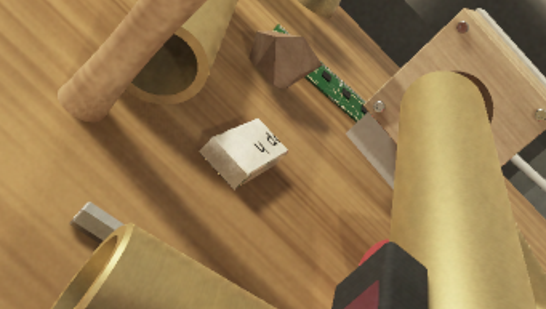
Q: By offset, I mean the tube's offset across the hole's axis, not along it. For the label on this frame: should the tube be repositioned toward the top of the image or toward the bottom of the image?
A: Bottom
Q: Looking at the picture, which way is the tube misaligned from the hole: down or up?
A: Up
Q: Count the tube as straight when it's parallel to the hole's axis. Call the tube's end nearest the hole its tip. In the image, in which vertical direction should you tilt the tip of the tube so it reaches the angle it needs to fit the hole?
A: Down
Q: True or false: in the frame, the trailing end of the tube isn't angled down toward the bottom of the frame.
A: False
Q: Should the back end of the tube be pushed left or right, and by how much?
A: Left, 14°
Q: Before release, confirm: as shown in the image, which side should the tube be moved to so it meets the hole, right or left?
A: Left
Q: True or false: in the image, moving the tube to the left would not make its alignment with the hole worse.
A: True
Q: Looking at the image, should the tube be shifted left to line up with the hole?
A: Yes
